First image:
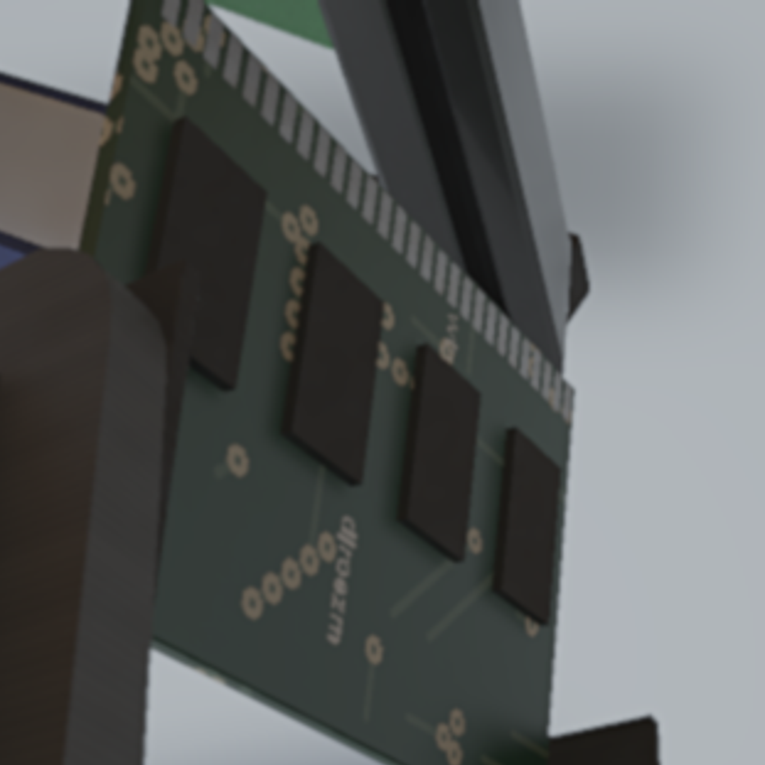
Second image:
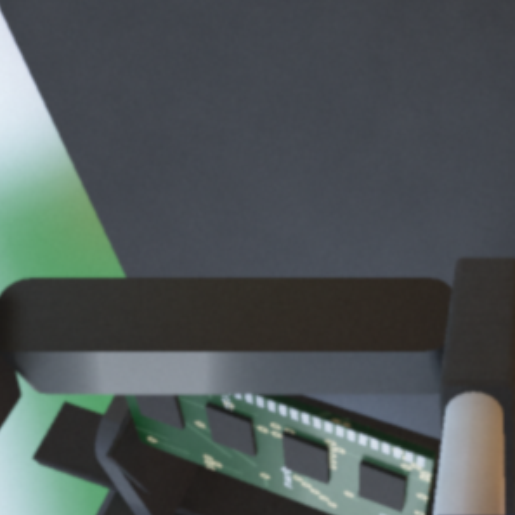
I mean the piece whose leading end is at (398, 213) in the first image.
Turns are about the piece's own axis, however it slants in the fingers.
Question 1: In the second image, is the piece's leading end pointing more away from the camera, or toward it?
toward
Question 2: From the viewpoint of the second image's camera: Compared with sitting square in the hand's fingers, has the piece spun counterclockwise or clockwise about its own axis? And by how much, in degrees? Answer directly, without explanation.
0 degrees
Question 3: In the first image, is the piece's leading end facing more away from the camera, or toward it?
away
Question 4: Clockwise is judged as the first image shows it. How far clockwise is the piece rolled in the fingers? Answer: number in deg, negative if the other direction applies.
0
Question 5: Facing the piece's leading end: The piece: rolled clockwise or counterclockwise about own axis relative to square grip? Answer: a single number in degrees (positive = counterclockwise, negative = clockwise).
0
